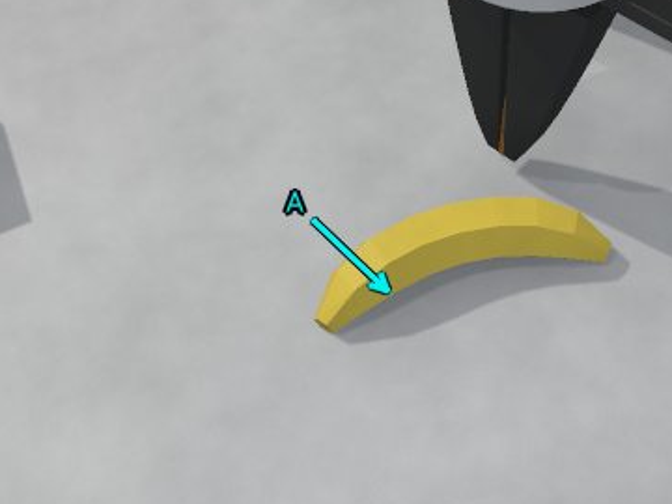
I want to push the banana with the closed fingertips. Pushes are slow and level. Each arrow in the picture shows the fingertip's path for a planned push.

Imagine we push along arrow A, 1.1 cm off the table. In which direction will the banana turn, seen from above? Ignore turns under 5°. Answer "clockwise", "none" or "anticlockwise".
anticlockwise
